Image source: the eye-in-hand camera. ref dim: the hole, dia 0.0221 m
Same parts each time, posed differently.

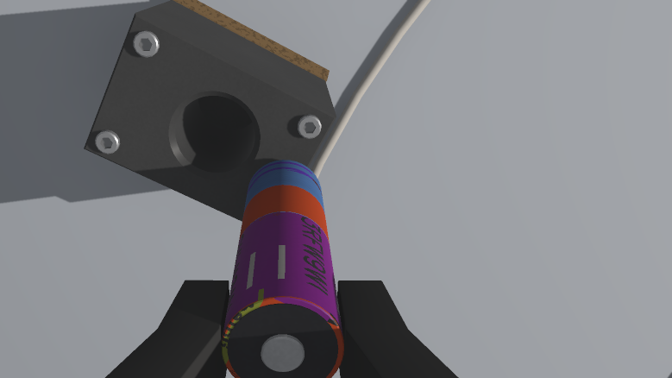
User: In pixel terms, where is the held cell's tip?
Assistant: (284, 194)

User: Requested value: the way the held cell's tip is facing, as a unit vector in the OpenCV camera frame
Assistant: [0.00, -0.42, 0.91]

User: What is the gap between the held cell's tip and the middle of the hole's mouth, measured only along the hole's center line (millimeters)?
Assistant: 2.3

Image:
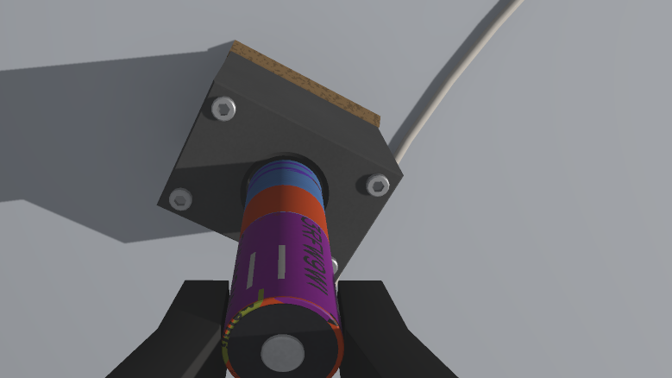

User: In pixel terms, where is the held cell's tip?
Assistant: (284, 194)

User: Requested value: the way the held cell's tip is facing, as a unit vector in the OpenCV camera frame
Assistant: [0.00, -0.42, 0.91]

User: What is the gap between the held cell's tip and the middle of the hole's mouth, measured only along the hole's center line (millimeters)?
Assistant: 0.1

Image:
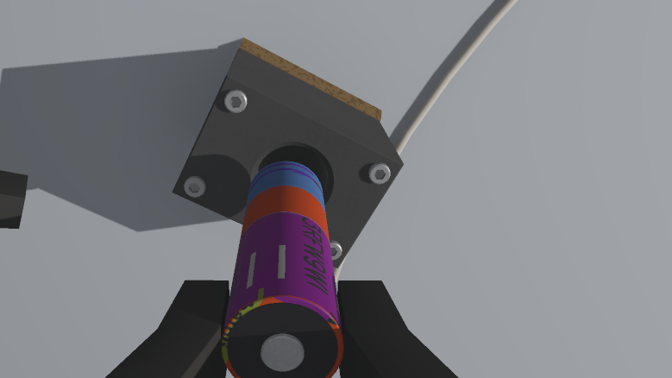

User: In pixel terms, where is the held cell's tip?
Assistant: (285, 195)

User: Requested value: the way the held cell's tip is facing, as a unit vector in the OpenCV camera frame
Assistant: [0.01, -0.41, 0.91]

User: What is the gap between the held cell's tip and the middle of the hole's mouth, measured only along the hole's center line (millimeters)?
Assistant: 11.5
